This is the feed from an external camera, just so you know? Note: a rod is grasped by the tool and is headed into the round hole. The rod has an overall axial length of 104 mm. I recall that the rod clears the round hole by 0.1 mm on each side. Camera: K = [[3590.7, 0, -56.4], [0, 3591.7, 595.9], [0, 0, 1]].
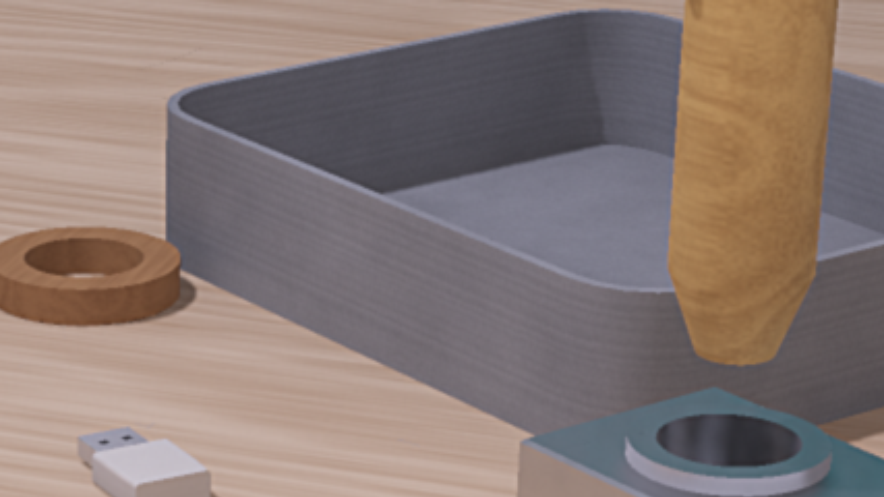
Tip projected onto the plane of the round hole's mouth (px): (728, 440)
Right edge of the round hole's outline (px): (802, 444)
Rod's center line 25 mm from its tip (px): (745, 215)
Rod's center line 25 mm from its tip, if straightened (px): (745, 215)
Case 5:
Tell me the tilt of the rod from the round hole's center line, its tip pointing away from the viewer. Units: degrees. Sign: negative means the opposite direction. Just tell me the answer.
0
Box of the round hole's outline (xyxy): [656, 413, 801, 467]
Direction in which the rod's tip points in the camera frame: [0.02, 0.91, 0.41]
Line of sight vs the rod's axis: 70°
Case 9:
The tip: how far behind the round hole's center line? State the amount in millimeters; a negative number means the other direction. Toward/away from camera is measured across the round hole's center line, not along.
0.0
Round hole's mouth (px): (728, 440)
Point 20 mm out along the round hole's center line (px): (737, 334)
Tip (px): (735, 350)
